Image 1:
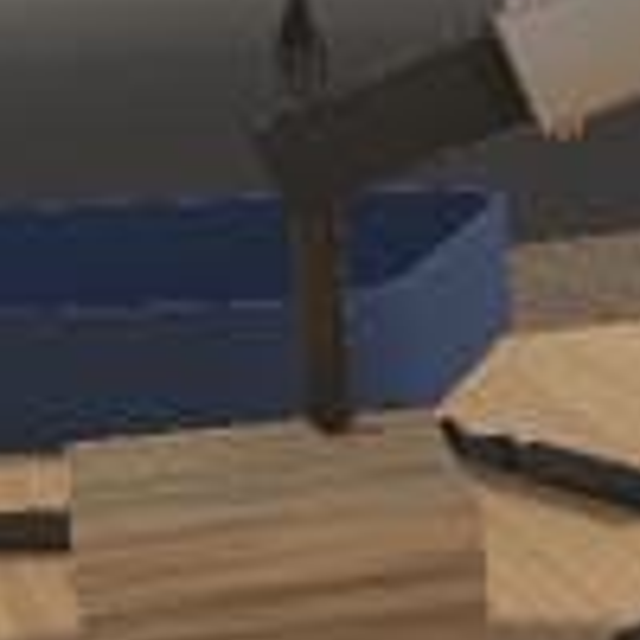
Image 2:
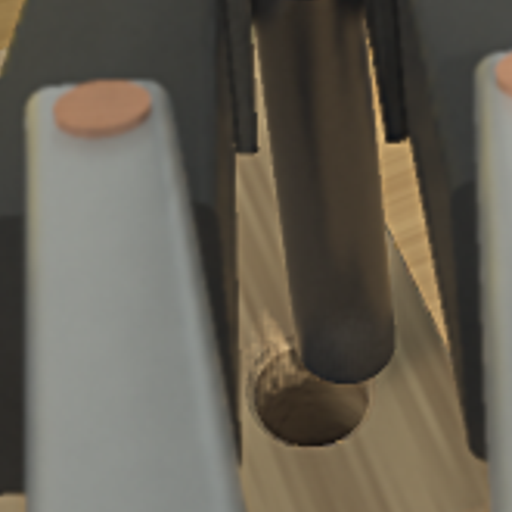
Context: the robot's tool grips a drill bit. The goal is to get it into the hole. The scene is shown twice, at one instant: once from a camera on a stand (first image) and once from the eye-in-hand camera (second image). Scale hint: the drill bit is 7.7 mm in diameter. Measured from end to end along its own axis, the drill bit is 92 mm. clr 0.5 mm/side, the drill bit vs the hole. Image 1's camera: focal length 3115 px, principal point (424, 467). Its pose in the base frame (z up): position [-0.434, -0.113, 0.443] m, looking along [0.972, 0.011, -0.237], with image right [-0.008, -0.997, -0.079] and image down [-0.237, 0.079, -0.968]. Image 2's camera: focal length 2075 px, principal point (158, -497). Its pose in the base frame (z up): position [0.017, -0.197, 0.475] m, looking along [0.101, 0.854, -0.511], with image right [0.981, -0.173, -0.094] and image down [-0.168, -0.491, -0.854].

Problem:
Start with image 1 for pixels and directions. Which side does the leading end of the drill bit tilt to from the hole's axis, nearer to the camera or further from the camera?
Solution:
further

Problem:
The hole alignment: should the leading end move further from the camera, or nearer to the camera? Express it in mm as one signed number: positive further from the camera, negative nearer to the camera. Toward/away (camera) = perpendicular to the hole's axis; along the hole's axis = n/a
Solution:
-3.6

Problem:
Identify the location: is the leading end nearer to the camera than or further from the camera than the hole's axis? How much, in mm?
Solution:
further, 3.6 mm
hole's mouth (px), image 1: (350, 430)
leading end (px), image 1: (332, 425)
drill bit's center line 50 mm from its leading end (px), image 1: (305, 105)
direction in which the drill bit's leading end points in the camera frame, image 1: [0.07, 0.96, 0.26]
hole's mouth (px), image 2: (310, 389)
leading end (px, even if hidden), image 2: (346, 346)
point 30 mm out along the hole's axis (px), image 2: (286, 109)
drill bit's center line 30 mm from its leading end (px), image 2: (315, 70)
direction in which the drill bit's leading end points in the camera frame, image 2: [0.12, 0.85, 0.52]
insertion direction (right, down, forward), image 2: [0.09, 0.85, 0.51]
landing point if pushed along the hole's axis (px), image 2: (346, 348)
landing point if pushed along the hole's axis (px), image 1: (332, 426)

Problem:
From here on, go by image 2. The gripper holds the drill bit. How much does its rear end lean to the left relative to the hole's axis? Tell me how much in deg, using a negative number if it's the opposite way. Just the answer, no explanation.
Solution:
+1

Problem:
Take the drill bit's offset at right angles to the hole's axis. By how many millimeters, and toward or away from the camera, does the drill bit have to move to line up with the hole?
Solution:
3.4 mm toward the camera.

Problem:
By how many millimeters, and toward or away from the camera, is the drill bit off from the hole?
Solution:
3.4 mm away from the camera.
